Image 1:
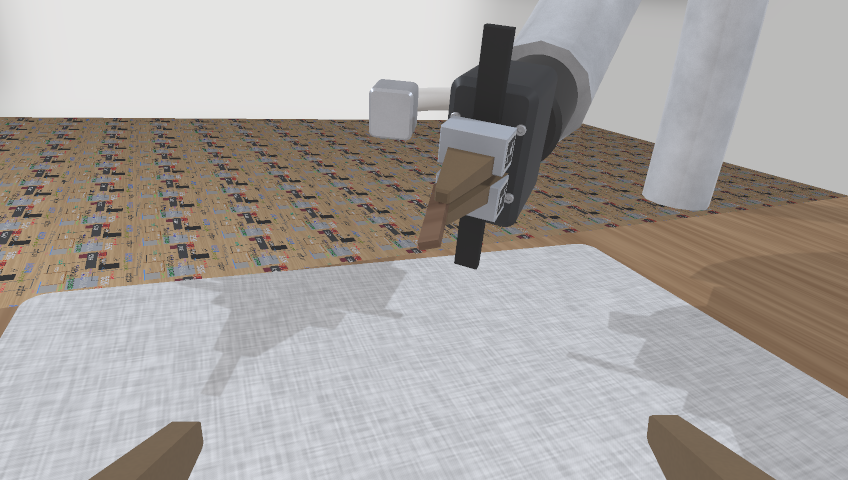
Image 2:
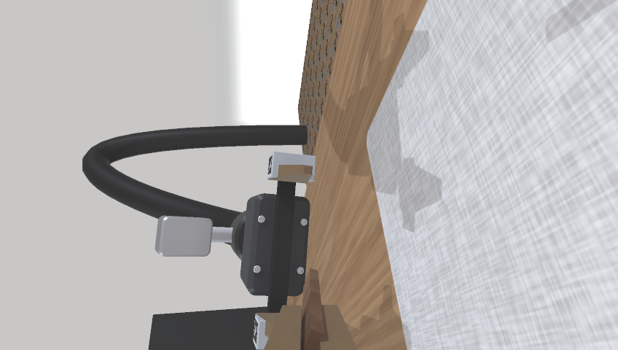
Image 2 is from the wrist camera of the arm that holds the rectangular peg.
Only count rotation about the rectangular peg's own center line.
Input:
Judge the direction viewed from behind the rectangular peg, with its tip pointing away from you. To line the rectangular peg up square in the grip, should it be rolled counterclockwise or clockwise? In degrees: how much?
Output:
Counterclockwise, 19 deg
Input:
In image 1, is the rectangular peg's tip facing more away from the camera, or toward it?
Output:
Toward
